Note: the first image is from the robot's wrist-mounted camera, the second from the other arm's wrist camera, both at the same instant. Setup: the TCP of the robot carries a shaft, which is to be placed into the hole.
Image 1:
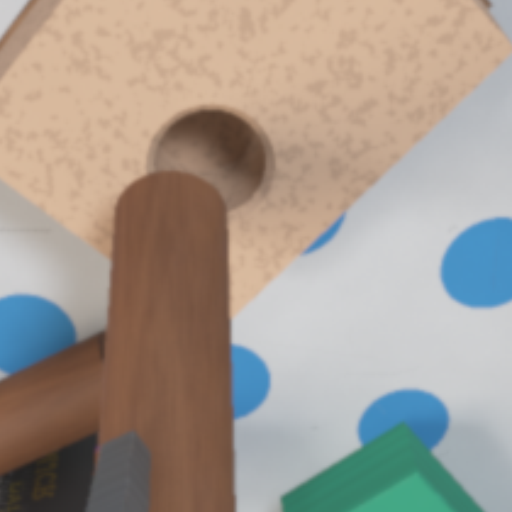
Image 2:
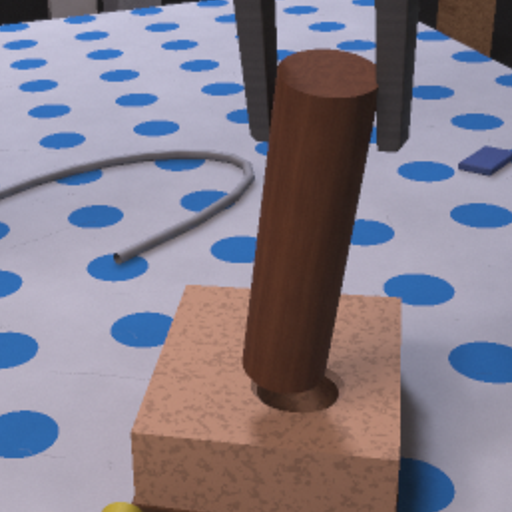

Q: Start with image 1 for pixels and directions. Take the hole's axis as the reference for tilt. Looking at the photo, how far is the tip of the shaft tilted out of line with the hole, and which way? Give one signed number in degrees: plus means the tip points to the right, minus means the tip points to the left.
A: 3°
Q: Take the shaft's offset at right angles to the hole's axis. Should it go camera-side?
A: Yes.
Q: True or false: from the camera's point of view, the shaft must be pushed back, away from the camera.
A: False
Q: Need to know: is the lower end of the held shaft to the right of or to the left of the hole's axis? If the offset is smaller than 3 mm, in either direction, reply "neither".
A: left
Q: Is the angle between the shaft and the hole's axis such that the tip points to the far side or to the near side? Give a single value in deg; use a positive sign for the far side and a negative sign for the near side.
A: -12
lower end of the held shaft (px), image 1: (171, 217)
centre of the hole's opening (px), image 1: (210, 167)
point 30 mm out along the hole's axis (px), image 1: (218, 242)
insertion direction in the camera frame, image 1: [-0.05, -0.67, 0.74]
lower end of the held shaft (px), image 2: (283, 364)
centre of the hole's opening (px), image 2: (297, 386)
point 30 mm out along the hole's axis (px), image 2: (300, 291)
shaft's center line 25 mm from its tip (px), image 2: (294, 292)
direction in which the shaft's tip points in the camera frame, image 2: [0.03, 0.77, 0.63]
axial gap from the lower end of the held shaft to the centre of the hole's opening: 12 mm
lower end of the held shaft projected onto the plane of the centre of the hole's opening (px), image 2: (282, 402)
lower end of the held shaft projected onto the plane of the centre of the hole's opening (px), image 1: (170, 188)
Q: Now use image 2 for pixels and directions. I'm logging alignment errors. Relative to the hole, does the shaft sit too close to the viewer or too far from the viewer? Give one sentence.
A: It sits too close to the viewer.
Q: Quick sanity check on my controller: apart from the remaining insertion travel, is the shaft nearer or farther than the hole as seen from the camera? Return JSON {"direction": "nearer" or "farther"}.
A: {"direction": "nearer"}
